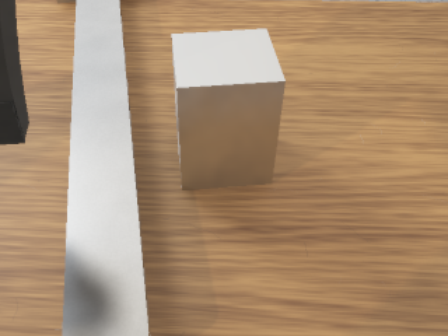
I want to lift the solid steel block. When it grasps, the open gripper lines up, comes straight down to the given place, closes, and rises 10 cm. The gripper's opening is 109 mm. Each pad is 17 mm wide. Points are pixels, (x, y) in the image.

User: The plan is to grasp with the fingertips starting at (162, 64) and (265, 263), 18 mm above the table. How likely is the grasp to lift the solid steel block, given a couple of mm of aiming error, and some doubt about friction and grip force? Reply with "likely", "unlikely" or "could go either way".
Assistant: likely
